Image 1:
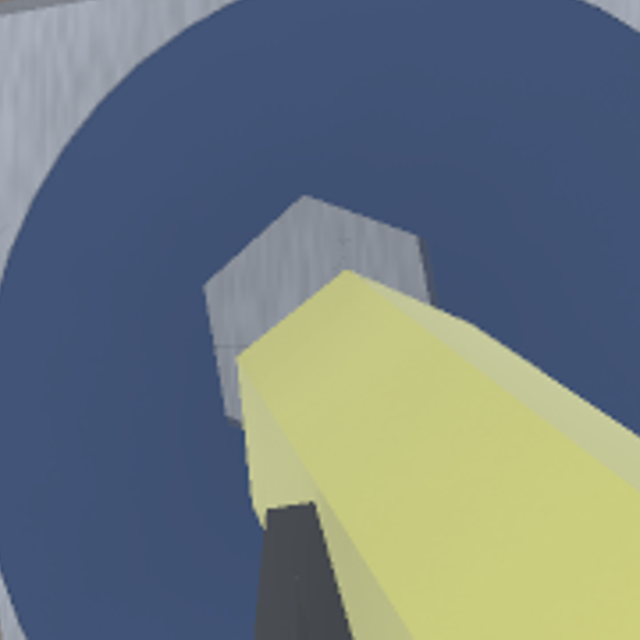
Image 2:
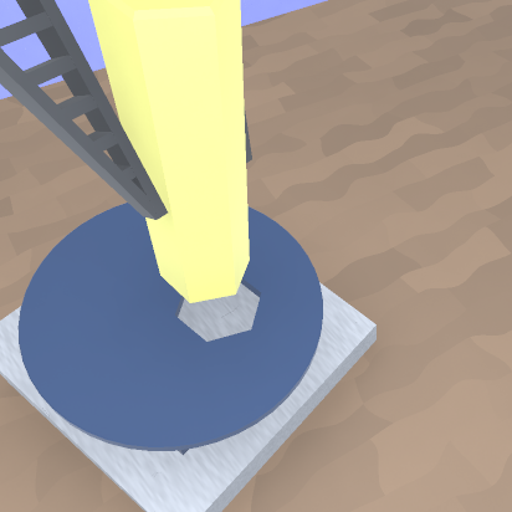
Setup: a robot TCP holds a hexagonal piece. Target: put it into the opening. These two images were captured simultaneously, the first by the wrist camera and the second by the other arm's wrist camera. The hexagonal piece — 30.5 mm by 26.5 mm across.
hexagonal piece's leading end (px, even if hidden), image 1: (361, 410)
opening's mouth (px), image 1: (328, 330)
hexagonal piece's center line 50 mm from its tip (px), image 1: (501, 572)
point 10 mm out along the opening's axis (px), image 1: (346, 346)
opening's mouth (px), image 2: (219, 303)
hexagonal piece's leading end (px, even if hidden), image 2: (206, 269)
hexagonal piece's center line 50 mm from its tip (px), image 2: (191, 166)
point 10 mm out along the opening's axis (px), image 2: (217, 289)
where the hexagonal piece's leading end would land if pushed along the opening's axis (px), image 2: (210, 294)
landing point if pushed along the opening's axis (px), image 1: (331, 377)

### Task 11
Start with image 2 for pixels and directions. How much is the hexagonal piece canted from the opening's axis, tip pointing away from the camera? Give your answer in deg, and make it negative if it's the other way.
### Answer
0

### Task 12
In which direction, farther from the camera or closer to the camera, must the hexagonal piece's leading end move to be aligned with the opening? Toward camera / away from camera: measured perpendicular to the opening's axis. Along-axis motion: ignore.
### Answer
closer

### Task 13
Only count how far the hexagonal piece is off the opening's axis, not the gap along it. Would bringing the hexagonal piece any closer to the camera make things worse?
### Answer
No

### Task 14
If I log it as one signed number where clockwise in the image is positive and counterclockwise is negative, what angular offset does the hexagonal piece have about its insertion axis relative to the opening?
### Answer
4°

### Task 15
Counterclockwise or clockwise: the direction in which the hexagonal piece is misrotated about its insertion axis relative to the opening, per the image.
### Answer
clockwise
